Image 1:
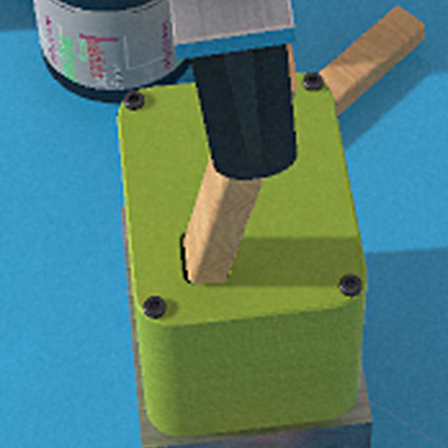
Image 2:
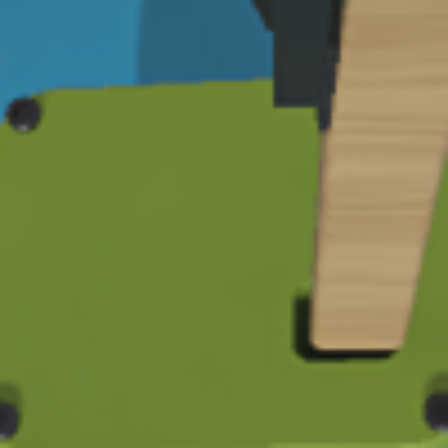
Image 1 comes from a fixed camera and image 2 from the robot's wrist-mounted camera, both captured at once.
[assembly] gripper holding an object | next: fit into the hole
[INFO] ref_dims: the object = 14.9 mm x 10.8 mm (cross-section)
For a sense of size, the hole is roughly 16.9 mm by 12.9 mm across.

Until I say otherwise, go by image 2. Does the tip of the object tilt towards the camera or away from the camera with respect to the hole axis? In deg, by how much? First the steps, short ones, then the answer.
Tip at [357, 317]
50 mm back along its center line: [381, 147]
If it were straight, that would be at [339, 209]
The difference has a component of 57.1 px away from the camera
At about 7.52 px/mm, that's 57.1 / 7.52 = 7.6 mm
Its back end leans asin(7.6 / 50) = 9° that way, so its tip points towards the camera
So: towards, 9°
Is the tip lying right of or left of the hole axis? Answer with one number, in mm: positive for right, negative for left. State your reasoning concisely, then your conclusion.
Tip at [357, 317], hole at [345, 320]
Gap along the axis ≈ 1.7 mm
Pushed straight in, it lands at [357, 320]
Its miss has a component of 12.7 px right
Scale that way ≈ 6.27 px/mm
Offset = 12.7 / 6.27 = 2.0 mm
So: 2.0
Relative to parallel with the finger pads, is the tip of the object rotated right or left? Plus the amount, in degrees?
0°
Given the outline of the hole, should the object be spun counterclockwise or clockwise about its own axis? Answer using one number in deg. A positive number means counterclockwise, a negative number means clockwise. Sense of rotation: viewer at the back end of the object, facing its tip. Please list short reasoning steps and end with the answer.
Across its tip, its midline runs from [310, 317] to [404, 317]
Matched to the hole, that would run from [310, 316] to [404, 317]
So it's rolled about 1° counterclockwise
So: -1
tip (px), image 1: [205, 258]
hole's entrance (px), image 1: [204, 255]
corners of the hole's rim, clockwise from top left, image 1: [178, 232], [224, 227], [231, 279], [184, 284]
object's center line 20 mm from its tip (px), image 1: [217, 224]
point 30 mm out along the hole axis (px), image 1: [201, 194]
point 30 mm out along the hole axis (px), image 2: [333, 263]
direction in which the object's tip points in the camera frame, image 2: [0.00, 0.52, 0.86]
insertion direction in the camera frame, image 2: [0.11, 0.36, 0.93]
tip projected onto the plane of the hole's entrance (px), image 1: [205, 262]
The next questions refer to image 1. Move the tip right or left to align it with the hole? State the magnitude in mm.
left, 0.1 mm
